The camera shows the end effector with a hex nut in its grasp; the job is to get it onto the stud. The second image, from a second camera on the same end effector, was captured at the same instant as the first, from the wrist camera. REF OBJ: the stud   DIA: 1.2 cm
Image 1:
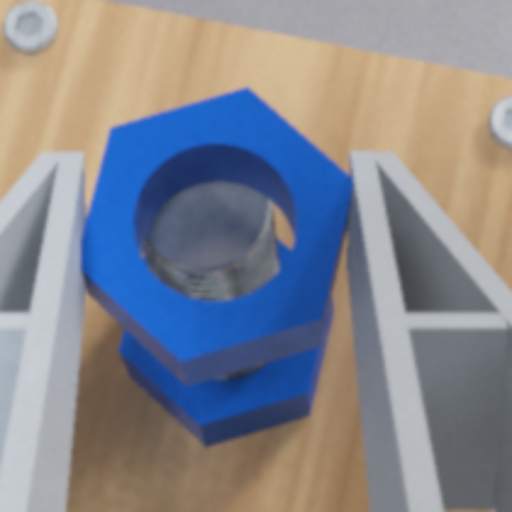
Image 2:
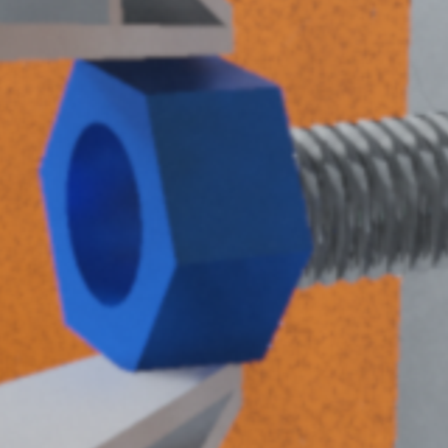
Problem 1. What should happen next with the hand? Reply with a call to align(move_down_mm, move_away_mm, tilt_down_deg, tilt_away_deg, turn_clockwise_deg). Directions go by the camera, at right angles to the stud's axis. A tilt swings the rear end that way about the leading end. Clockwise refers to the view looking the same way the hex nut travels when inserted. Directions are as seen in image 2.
align(1.0, 5.4, 1, 4, 0)
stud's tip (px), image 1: (202, 205)
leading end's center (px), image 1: (219, 255)
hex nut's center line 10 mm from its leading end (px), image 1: (214, 222)
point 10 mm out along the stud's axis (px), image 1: (193, 162)
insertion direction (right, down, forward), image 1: [0.08, 0.32, 0.94]
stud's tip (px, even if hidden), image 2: (241, 215)
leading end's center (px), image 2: (237, 201)
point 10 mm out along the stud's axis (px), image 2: (111, 231)
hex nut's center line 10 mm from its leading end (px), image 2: (105, 214)
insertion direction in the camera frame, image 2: [0.92, -0.07, 0.38]
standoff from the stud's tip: 2.5 mm
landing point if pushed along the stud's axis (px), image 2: (270, 197)
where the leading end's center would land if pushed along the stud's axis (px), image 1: (221, 265)

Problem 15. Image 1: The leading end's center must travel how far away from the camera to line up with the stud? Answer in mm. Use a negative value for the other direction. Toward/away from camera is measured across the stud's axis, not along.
5.4
